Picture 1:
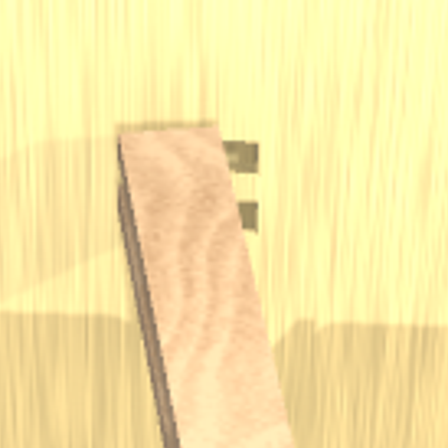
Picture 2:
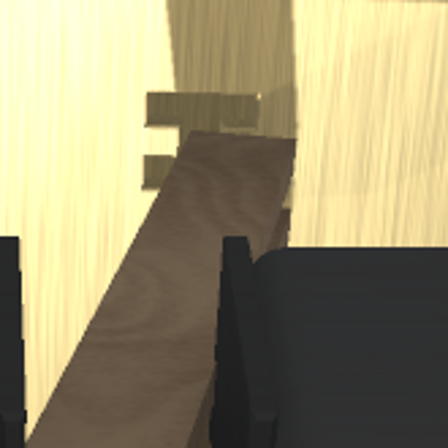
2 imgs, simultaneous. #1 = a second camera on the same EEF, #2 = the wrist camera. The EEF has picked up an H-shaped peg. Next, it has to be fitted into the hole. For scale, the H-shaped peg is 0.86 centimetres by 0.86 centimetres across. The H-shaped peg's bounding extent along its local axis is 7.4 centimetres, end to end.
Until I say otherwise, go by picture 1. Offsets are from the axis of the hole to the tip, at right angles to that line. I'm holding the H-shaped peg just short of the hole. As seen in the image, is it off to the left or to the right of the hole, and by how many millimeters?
To the left, 3 mm
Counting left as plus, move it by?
-3 mm
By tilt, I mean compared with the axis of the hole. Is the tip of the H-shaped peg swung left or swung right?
It's swung left.
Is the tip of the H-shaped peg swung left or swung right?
It's swung left.
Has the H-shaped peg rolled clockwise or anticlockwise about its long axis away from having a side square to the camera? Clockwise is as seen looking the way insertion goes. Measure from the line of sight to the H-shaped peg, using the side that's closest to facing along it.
clockwise
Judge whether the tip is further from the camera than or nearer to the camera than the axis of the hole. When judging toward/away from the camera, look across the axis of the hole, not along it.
nearer
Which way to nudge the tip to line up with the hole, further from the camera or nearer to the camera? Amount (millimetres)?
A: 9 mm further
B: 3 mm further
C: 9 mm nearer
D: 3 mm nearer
B
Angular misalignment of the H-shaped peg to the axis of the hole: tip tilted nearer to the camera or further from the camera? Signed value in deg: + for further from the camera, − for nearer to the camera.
-13
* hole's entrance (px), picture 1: (206, 187)
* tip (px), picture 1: (167, 168)
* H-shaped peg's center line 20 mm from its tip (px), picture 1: (203, 335)
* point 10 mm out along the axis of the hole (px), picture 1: (205, 248)
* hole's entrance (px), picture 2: (200, 143)
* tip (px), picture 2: (240, 185)
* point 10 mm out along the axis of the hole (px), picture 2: (203, 201)
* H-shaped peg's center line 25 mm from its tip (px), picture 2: (202, 276)
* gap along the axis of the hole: 2 mm
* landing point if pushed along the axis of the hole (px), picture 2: (239, 174)
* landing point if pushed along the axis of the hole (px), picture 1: (167, 157)
